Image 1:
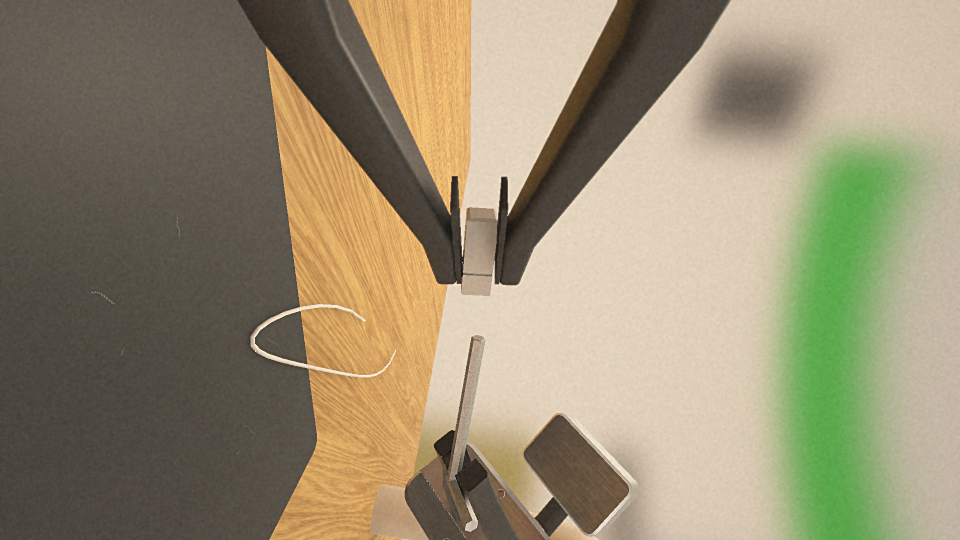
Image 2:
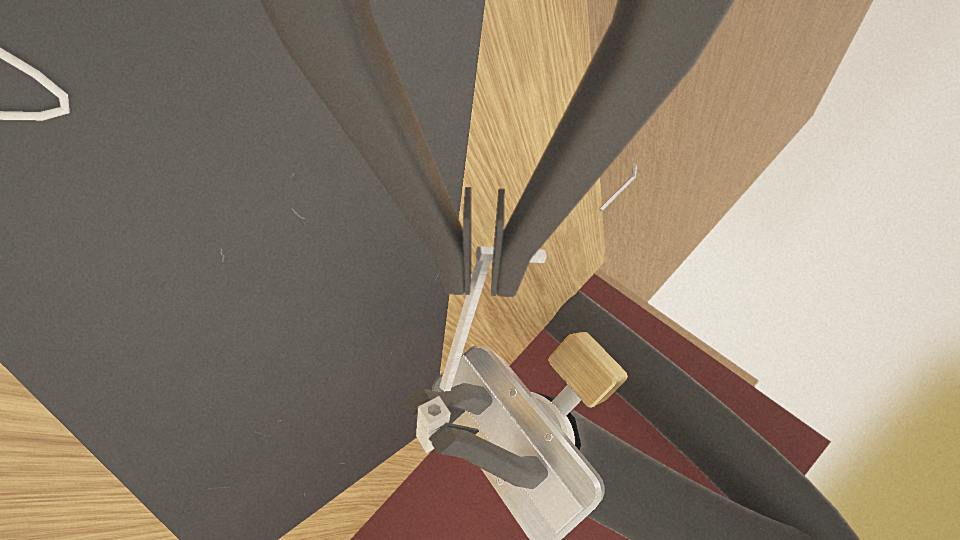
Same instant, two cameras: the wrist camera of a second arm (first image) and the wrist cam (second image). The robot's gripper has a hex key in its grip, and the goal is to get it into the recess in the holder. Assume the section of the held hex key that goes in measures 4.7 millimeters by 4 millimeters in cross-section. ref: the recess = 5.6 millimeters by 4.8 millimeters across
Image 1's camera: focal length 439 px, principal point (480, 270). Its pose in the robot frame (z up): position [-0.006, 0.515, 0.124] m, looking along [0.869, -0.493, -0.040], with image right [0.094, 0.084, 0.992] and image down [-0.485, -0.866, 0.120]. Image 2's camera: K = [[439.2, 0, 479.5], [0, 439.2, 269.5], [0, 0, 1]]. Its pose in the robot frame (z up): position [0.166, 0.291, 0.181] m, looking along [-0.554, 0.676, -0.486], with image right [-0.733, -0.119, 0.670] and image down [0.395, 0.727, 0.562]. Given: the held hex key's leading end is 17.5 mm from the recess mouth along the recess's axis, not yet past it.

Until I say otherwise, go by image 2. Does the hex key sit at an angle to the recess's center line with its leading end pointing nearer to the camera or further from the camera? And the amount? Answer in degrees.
11 deg nearer
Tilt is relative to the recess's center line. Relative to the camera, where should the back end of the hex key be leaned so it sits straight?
Toward the camera
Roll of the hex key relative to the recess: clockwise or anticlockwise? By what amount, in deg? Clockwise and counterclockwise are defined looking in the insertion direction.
17 deg clockwise
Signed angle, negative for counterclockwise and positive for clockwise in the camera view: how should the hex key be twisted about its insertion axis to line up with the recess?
-17°
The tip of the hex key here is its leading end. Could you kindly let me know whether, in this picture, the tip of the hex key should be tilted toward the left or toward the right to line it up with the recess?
The tip should be tilted toward the right.
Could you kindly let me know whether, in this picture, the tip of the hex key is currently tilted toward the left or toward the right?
The tip is tilted toward the left.
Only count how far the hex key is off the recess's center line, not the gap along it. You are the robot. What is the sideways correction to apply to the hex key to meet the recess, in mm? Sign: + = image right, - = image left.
-3 mm
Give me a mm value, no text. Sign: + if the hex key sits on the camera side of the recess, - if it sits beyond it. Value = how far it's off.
1
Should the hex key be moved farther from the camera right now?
Yes
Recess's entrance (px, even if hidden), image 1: (475, 287)
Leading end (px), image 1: (478, 337)
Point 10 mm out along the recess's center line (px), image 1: (472, 314)
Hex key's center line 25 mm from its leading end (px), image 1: (466, 405)
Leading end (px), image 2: (445, 387)
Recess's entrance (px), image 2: (434, 409)
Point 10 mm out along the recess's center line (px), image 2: (436, 395)
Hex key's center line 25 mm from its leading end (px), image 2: (461, 333)
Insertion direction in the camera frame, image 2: [-0.13, 0.74, 0.66]
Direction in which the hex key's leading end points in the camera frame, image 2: [-0.25, 0.83, 0.50]
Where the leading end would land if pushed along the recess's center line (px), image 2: (441, 412)
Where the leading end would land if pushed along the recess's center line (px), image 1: (483, 290)
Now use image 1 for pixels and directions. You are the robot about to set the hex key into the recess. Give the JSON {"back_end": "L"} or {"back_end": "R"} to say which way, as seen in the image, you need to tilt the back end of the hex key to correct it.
{"back_end": "R"}
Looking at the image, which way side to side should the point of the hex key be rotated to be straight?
Left
